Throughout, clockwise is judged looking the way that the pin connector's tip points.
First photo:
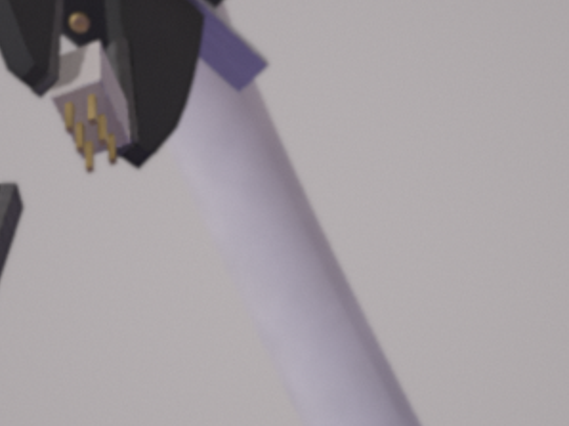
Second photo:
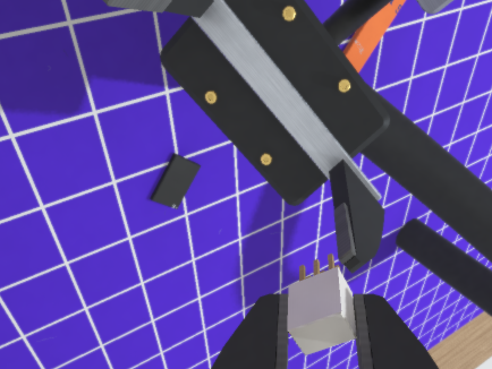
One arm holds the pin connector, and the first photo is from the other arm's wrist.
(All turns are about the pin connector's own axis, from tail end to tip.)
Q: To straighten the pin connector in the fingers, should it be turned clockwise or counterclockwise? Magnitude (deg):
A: clockwise, 26 degrees
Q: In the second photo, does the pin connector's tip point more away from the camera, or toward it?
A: away
